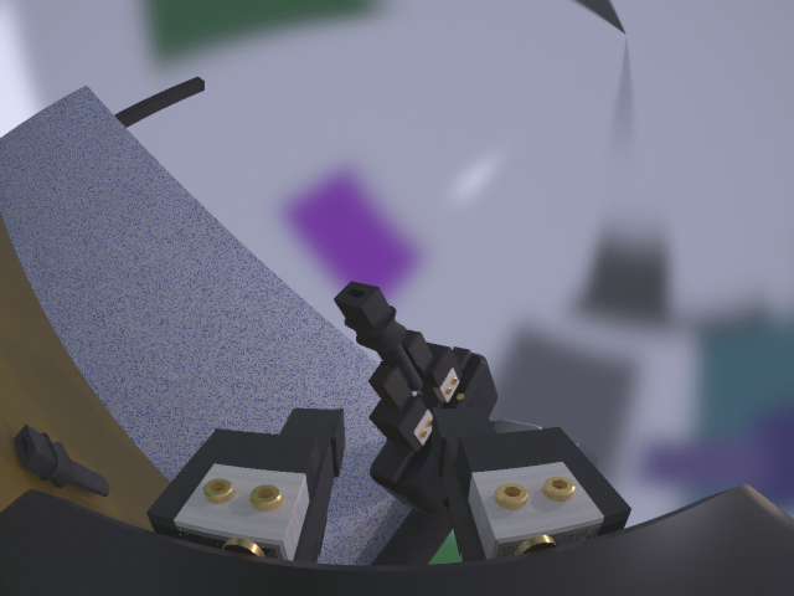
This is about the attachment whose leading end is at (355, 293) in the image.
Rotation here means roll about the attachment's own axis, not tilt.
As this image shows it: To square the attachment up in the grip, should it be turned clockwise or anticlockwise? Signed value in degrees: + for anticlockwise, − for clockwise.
6
